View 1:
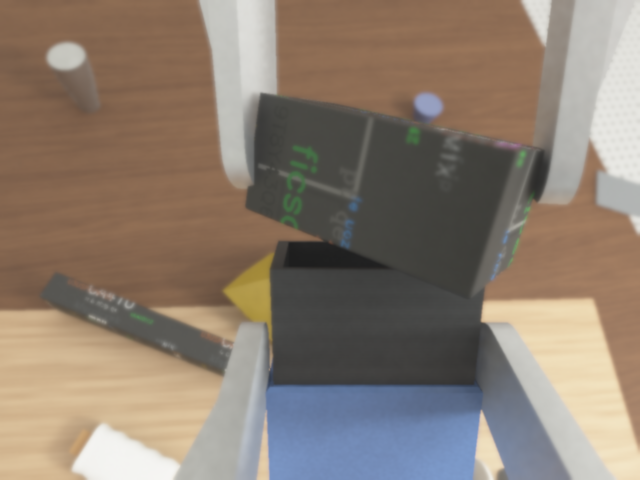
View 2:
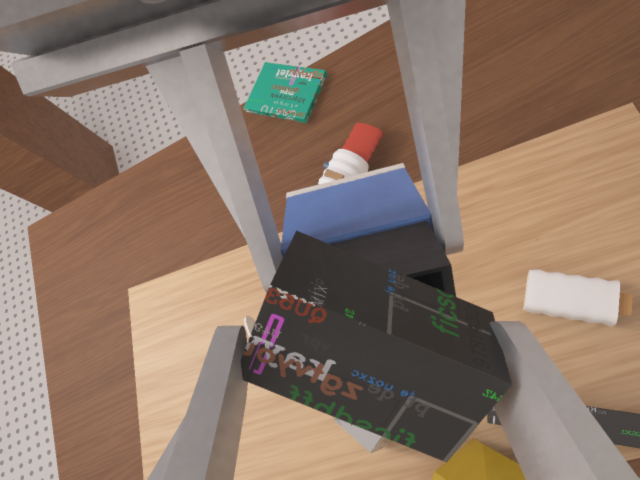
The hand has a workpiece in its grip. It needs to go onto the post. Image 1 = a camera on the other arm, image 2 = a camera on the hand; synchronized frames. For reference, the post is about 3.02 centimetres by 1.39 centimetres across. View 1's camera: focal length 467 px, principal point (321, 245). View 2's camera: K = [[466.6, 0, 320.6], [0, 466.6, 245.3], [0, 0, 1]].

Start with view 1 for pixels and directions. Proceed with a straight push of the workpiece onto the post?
No. Swing the workpiece's back end 11 deg left, pivoting on its leading end. Twist it 35 deg counterclockwise, as seen from its back end. Shift the workpiece 4 mm away from the camera. Then guide it straight on.
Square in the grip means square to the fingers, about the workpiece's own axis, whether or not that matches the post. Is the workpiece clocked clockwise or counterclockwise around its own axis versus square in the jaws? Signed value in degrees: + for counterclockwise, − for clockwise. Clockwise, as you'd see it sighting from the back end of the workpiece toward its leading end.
-21
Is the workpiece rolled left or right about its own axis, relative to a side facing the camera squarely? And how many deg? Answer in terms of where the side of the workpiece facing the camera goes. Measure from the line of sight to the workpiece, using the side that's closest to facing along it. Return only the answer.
left, 26 deg
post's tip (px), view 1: (372, 253)
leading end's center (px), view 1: (374, 237)
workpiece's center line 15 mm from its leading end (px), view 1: (399, 131)
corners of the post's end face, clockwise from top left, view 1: (278, 240), (459, 240), (487, 269), (269, 269)
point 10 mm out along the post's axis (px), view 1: (375, 188)
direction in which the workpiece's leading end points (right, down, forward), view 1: [-0.18, 0.93, 0.32]
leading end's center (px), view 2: (372, 311)
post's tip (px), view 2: (373, 316)
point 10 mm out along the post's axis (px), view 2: (380, 352)
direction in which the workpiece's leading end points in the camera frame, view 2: [0.17, -0.46, 0.87]
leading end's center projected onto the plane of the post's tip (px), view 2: (370, 299)
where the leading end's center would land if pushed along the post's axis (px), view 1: (373, 261)
